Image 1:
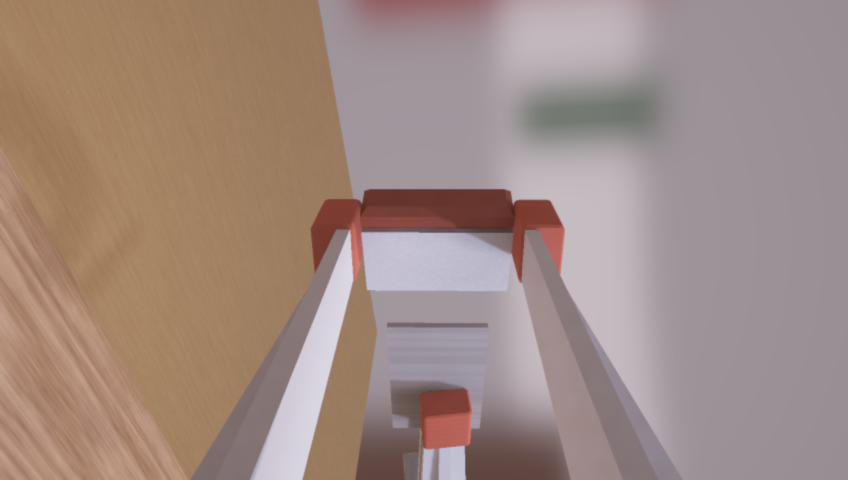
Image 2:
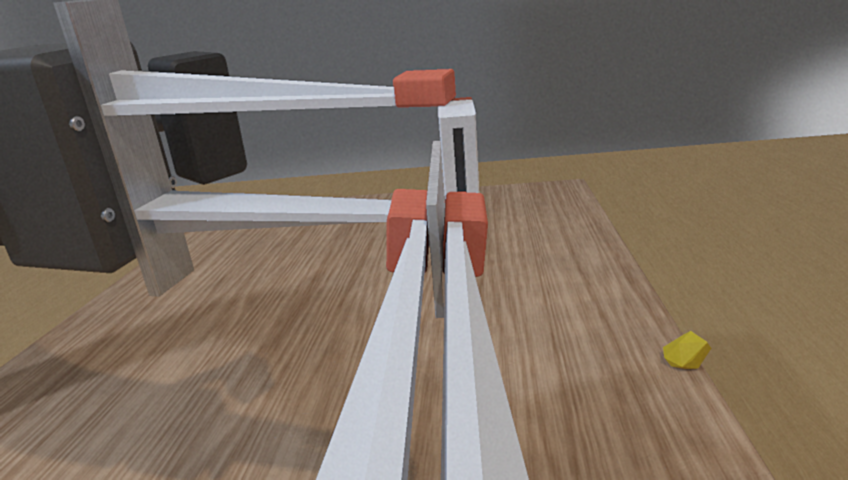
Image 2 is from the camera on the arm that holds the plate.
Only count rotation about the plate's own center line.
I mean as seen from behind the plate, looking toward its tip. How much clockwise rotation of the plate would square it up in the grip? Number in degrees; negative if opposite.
+6
